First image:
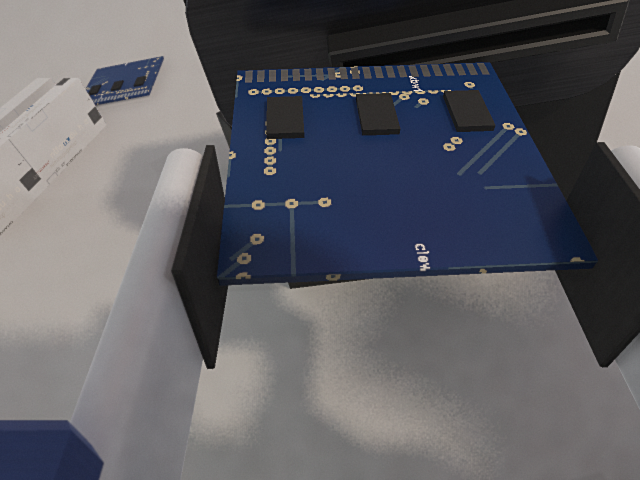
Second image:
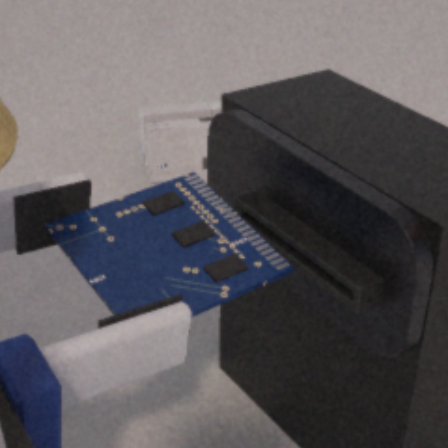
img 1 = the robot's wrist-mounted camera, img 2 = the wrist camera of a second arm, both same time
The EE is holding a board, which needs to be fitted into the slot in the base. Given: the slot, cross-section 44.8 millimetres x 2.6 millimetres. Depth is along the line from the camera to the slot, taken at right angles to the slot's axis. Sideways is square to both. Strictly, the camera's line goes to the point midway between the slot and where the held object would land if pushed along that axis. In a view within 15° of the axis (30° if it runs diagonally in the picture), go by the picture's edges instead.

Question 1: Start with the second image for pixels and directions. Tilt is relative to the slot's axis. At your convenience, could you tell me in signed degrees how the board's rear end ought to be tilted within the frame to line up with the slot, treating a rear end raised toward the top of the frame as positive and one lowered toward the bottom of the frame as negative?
+3°

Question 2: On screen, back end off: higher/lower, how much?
Lower, 3°

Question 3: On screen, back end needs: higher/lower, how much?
Higher, 3°

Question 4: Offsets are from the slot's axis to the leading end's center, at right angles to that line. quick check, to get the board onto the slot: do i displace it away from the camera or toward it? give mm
toward the camera, 14.7 mm

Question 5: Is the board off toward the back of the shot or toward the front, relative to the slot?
Toward the back

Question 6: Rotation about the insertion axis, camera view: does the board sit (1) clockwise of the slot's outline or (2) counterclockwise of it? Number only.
1

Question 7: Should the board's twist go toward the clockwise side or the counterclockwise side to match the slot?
counterclockwise

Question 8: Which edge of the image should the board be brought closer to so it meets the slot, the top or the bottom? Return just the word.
bottom

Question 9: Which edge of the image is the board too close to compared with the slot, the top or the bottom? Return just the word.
top
